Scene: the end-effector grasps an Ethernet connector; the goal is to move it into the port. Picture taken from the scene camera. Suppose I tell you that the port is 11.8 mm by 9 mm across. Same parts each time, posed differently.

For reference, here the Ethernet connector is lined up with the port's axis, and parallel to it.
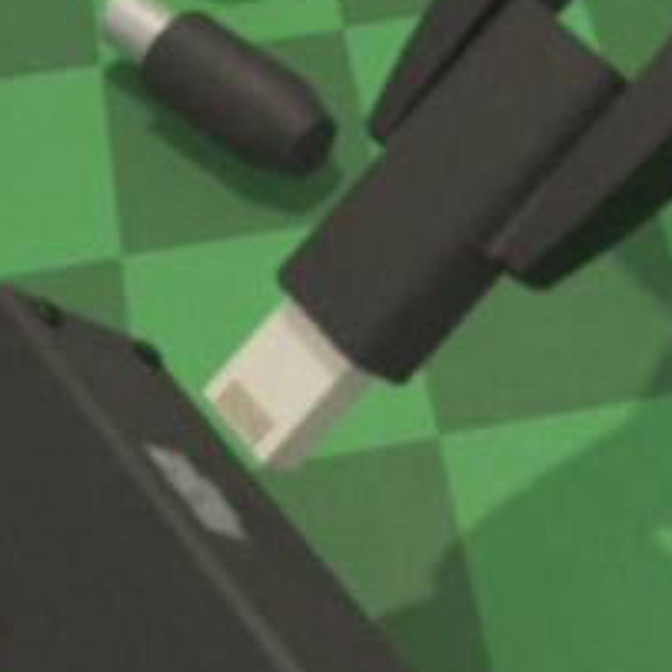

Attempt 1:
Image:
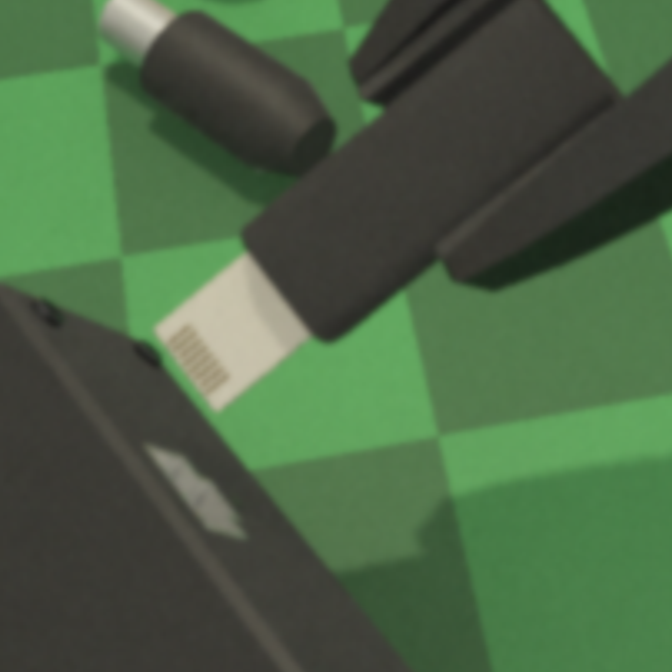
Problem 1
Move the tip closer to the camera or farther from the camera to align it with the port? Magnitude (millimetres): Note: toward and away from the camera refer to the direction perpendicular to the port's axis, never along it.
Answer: 5.7 mm closer

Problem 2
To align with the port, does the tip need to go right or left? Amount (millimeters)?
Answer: 9.5 mm right

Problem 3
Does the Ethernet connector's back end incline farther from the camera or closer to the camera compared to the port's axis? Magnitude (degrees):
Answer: 5.9 degrees closer

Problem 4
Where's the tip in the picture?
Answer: (192, 367)

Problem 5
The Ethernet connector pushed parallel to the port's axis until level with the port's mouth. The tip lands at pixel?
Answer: (141, 424)

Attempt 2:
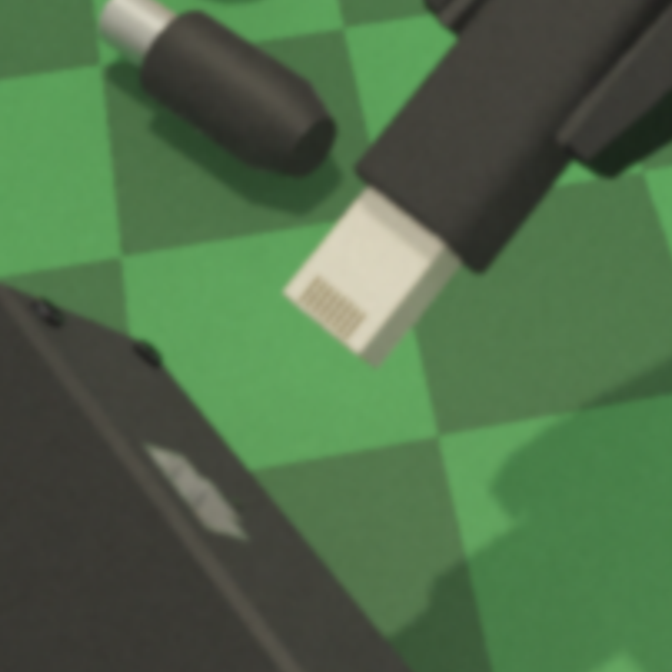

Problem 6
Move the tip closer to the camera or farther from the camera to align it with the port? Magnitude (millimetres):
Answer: 1.4 mm farther

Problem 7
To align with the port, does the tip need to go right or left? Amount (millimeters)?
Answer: 0.6 mm right

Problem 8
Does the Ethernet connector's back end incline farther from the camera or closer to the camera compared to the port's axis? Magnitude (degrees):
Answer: 9.3 degrees farther

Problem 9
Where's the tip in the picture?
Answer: (329, 331)

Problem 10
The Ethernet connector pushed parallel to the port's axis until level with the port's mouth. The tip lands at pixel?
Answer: (188, 490)

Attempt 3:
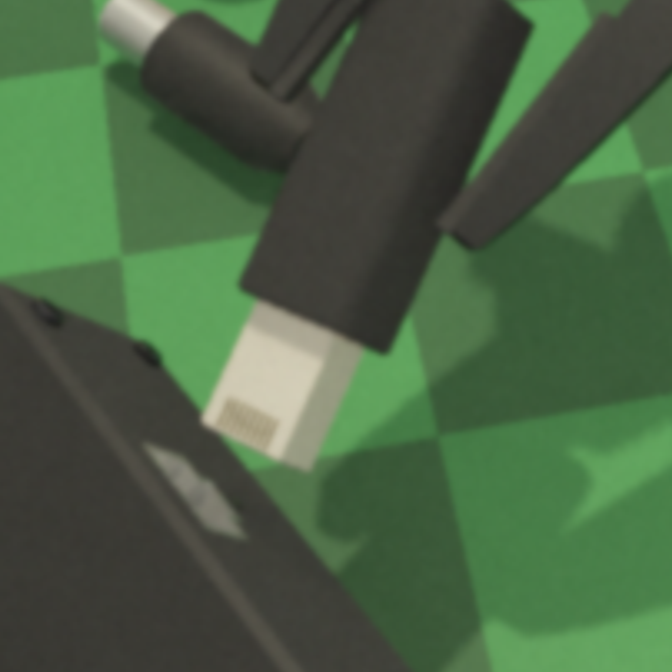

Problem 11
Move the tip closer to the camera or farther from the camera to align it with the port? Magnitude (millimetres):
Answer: 2.8 mm closer

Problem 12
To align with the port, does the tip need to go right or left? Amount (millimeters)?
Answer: 1.7 mm left

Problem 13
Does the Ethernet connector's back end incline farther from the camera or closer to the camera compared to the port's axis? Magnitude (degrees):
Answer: 10.8 degrees farther

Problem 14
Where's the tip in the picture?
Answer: (254, 448)

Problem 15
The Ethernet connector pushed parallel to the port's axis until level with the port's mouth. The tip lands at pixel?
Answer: (211, 497)

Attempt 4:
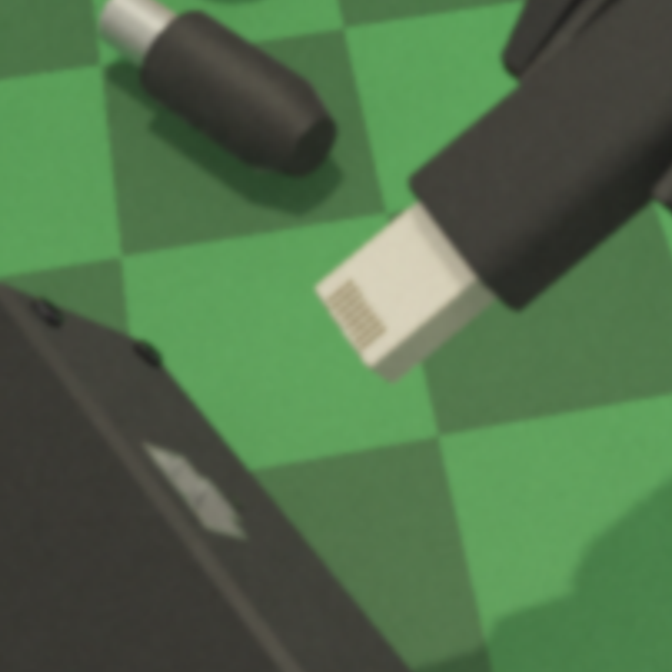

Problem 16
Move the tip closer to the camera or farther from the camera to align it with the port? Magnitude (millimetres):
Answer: 4.1 mm farther

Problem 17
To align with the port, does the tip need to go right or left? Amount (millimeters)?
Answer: 1.6 mm left

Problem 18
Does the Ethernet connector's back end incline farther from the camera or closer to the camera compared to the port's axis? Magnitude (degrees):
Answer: 1.3 degrees farther

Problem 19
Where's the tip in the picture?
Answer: (352, 337)

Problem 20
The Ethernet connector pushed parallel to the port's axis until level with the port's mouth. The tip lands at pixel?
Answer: (199, 510)

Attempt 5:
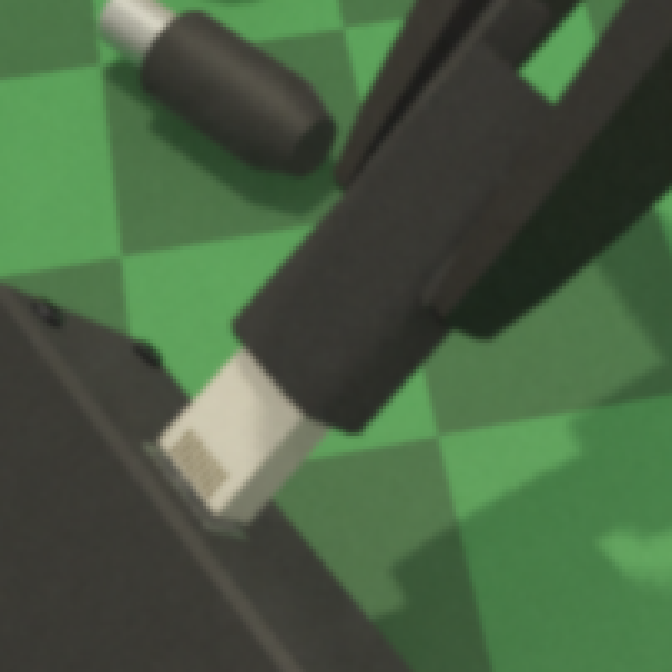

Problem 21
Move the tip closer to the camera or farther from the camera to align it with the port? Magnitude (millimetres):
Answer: 0.0 mm

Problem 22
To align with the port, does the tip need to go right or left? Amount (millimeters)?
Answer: 0.1 mm right

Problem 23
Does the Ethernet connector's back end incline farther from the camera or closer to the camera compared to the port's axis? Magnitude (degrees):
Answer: 0.1 degrees closer

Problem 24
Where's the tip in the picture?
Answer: (201, 483)

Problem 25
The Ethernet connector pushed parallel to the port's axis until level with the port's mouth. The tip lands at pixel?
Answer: (194, 491)

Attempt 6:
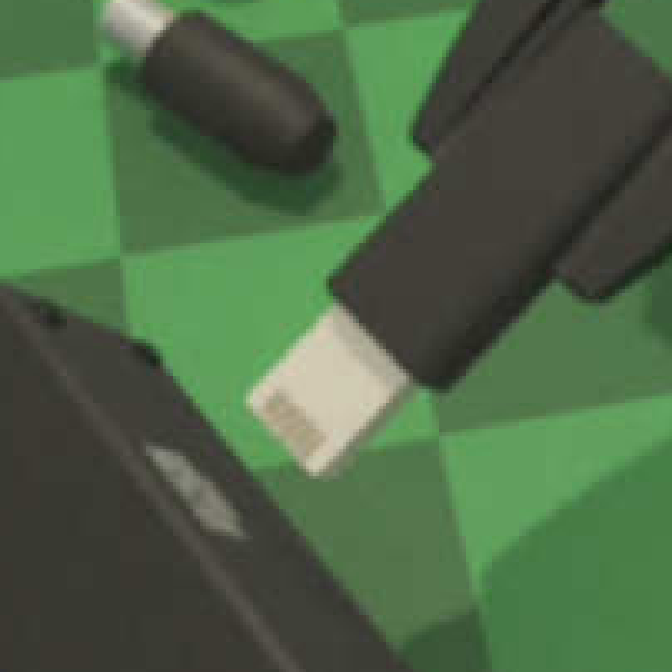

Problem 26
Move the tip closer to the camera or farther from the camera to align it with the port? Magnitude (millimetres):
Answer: 2.3 mm farther

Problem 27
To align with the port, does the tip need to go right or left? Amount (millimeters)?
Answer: 3.9 mm left

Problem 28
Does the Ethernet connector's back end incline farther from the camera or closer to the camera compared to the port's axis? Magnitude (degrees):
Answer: 2.9 degrees farther

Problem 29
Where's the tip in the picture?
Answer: (287, 441)

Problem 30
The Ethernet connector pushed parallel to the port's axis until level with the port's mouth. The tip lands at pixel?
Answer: (217, 520)
